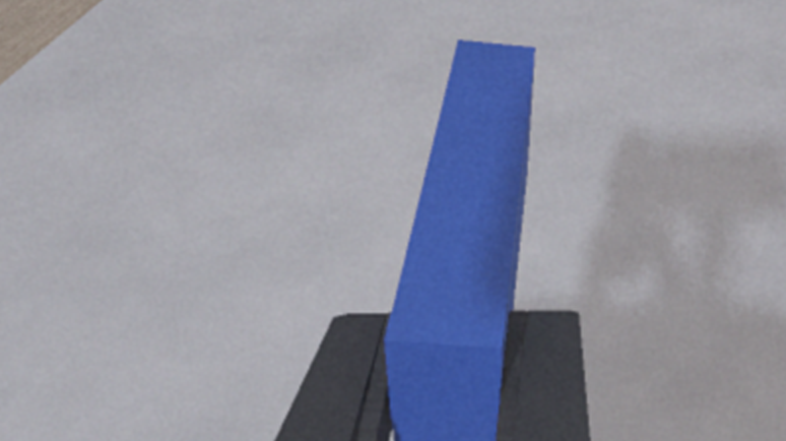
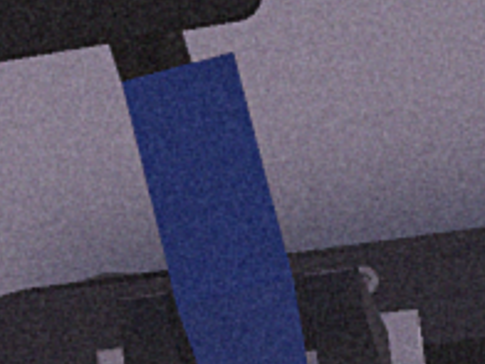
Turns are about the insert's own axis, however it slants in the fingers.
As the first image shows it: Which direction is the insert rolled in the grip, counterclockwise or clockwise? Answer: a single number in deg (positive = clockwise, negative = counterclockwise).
7.6
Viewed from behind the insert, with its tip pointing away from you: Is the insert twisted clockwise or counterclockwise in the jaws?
clockwise
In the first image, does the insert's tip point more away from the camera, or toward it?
away
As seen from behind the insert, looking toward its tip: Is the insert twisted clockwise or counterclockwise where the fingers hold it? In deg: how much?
clockwise, 7.6°
